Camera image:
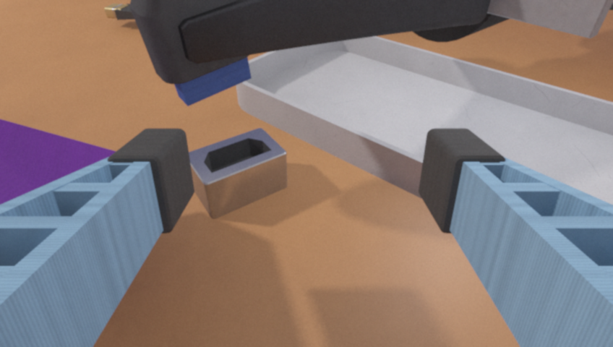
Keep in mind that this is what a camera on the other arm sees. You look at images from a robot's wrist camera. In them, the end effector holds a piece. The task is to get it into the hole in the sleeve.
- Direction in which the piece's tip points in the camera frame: [0.05, 0.68, 0.73]
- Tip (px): (212, 85)
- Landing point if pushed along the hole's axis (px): (223, 145)
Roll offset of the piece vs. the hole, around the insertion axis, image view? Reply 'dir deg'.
ccw 4
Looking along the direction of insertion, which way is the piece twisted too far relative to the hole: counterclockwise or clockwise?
counterclockwise
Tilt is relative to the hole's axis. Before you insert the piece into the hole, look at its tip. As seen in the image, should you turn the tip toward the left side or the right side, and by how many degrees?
The left side, 5 degrees
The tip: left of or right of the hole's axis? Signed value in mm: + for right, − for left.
-4.0
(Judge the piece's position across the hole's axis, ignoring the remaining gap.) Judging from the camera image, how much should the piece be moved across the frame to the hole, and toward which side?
4.0 mm toward the right
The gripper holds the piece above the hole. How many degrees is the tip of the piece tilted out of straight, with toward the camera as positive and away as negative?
-5°
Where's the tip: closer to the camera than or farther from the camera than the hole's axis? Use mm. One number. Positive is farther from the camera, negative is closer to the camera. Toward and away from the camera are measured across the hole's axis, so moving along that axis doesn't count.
+5.2
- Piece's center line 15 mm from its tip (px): (200, 40)
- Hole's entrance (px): (235, 152)
